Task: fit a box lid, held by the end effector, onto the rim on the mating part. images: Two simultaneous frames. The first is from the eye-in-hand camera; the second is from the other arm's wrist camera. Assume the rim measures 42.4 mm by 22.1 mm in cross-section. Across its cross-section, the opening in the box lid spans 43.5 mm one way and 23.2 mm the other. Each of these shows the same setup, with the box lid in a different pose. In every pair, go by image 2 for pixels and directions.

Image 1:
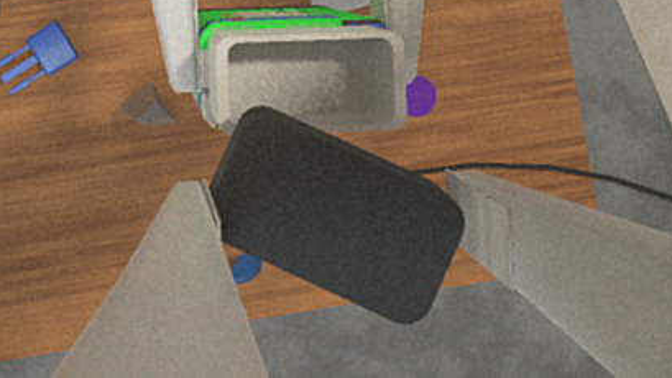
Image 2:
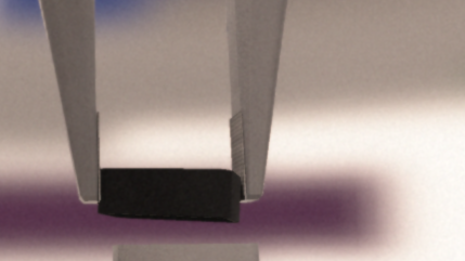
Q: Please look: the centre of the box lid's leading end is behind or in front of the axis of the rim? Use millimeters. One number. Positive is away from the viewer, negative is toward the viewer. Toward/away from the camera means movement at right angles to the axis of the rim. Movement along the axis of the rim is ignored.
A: 23
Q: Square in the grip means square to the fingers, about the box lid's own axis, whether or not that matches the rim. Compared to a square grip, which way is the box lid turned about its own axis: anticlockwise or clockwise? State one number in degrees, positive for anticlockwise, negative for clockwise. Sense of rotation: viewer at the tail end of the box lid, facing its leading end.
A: -26
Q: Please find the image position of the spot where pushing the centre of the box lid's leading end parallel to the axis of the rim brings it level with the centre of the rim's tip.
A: (168, 245)

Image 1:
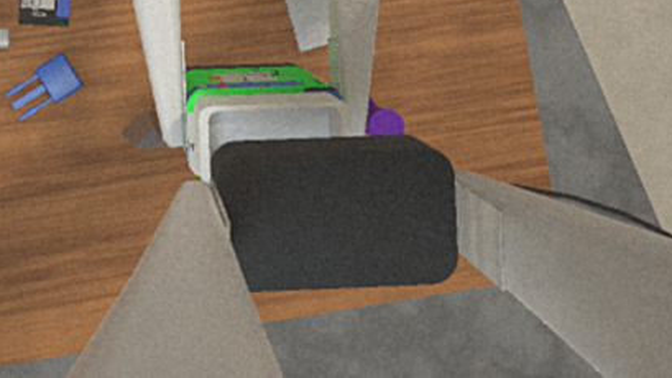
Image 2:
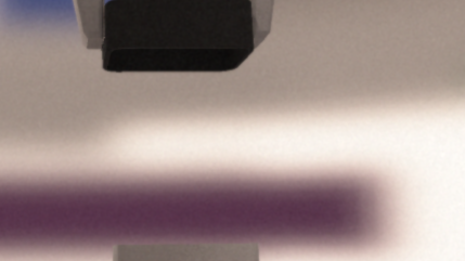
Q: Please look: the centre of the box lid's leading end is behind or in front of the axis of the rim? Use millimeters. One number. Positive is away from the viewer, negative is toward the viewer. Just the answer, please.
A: 0
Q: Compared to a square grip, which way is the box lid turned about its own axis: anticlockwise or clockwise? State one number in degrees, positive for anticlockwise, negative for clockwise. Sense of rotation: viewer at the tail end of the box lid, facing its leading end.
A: 0
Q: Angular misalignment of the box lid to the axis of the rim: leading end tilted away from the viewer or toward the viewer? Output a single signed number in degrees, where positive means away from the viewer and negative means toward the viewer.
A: 0
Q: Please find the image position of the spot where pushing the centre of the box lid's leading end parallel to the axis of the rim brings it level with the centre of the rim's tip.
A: (182, 244)

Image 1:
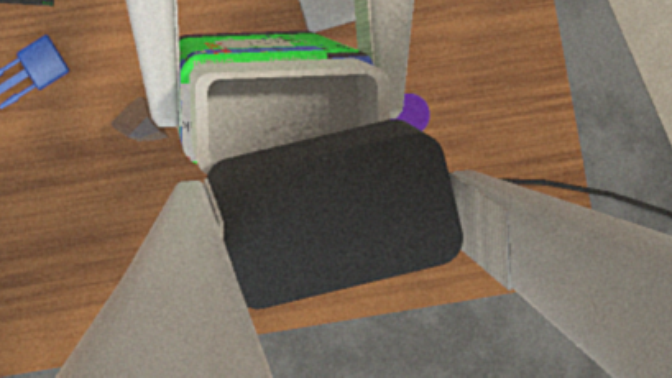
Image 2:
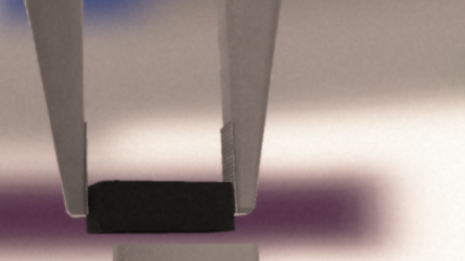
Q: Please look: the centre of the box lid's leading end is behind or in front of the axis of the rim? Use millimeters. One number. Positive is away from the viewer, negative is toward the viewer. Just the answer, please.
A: 15
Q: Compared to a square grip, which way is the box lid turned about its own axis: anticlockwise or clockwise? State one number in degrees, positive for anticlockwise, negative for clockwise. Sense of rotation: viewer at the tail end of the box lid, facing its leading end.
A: 11
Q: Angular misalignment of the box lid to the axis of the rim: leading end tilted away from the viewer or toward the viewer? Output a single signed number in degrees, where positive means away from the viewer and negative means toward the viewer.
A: 0
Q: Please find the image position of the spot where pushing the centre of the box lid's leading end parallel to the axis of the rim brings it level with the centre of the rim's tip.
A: (159, 245)

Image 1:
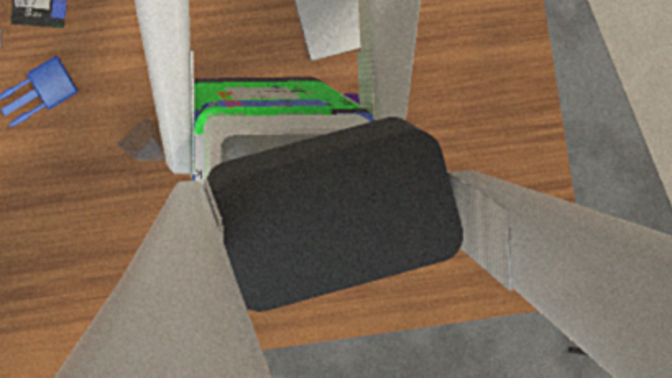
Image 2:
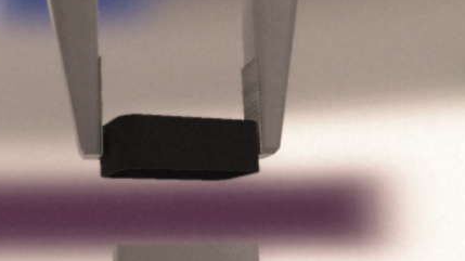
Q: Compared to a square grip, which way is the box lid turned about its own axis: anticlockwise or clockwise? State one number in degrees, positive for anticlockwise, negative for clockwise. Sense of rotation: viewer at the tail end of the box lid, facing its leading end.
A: 13
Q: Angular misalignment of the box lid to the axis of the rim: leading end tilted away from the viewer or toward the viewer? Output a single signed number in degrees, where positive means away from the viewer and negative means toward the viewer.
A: 0
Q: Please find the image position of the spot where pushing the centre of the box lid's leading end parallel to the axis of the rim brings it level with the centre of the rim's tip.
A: (181, 244)

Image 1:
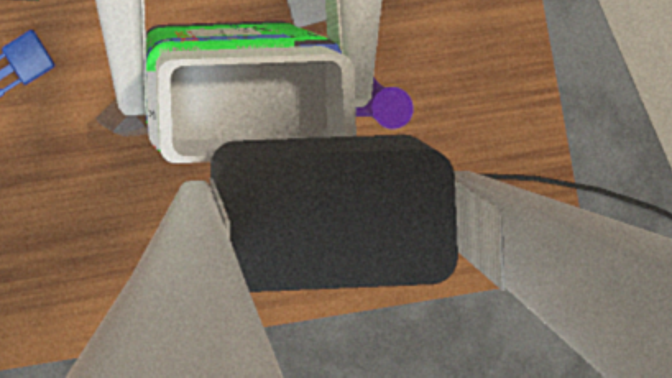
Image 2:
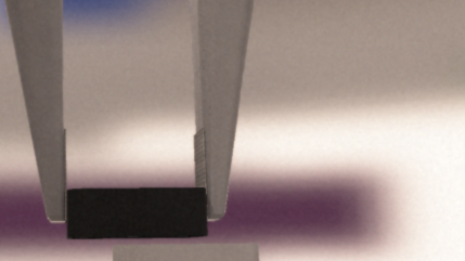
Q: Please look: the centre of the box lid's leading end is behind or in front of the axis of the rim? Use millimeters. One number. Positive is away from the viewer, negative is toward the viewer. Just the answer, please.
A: 17
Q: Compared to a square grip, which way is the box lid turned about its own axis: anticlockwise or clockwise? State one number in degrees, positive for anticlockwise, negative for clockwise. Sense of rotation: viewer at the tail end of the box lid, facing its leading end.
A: 0
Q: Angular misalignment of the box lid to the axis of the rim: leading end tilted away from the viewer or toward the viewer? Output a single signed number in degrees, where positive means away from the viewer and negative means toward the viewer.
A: 0
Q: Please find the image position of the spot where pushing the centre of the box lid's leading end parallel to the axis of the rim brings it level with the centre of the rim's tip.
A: (134, 245)

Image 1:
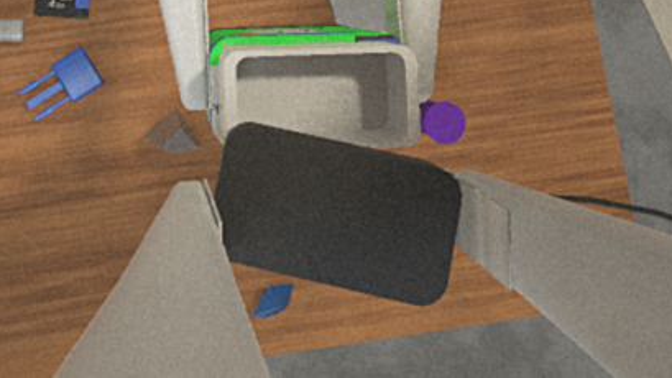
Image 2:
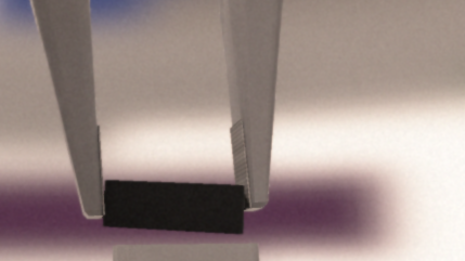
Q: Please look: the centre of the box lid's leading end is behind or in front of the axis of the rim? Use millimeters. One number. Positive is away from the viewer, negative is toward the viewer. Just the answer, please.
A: 21
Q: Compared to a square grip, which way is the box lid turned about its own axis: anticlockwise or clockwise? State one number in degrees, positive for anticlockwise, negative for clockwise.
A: -14
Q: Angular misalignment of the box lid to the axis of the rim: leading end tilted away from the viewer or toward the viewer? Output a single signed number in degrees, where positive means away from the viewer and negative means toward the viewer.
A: 3
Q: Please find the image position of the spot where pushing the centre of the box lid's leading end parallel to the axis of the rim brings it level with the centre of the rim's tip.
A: (173, 245)
